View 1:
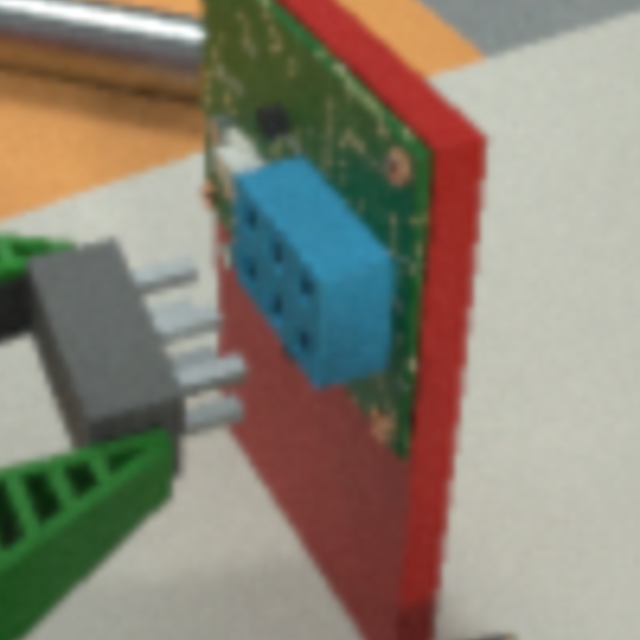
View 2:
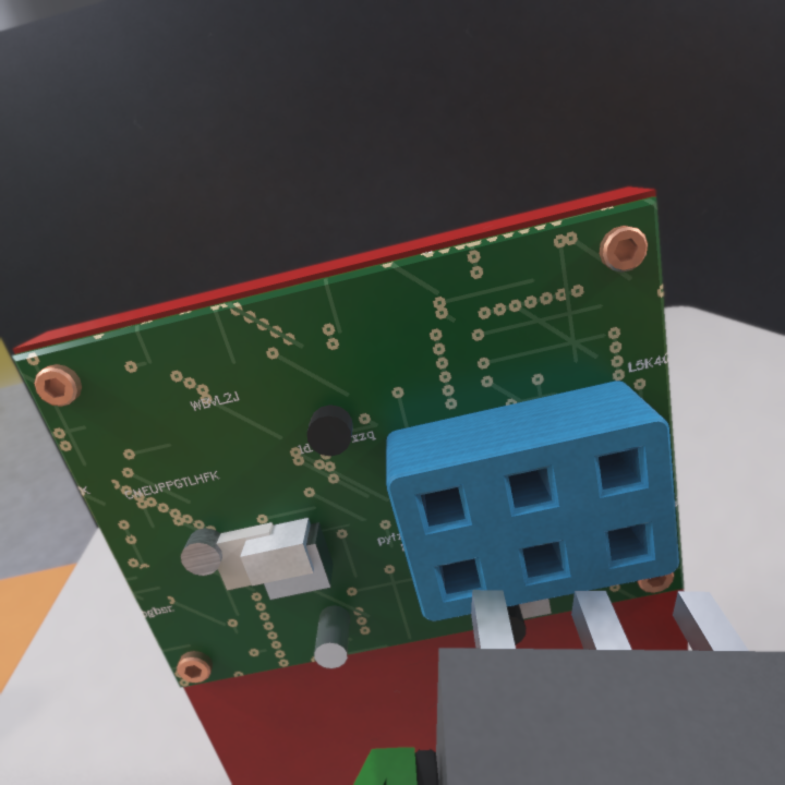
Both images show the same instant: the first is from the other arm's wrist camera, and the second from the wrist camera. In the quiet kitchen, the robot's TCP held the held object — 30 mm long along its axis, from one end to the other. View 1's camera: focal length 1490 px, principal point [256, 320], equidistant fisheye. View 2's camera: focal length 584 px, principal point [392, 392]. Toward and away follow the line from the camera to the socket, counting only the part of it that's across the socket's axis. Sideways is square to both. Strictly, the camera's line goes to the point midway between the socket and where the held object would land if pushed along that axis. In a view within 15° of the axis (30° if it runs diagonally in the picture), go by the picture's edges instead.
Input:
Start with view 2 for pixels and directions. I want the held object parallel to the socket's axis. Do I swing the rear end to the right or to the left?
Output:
right
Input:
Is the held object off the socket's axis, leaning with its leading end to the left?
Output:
no
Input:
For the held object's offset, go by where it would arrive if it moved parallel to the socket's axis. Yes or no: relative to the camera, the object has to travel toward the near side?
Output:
Yes
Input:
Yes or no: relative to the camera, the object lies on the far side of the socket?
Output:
Yes
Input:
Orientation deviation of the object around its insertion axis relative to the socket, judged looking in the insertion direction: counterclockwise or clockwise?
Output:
clockwise
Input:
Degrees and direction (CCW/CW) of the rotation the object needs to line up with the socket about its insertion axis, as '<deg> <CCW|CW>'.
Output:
13 CCW
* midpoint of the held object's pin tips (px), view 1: [216, 337]
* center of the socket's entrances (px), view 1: [274, 279]
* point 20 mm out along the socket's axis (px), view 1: [171, 308]
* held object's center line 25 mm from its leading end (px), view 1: [84, 373]
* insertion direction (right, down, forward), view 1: [0.91, -0.26, 0.31]
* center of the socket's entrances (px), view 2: [538, 528]
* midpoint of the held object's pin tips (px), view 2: [582, 640]
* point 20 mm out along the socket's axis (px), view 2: [584, 638]
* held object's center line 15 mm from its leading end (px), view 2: [624, 759]
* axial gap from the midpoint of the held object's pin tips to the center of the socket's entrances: 12.1 mm
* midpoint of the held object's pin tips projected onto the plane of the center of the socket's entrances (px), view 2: [555, 575]
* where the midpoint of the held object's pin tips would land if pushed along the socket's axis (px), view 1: [277, 320]
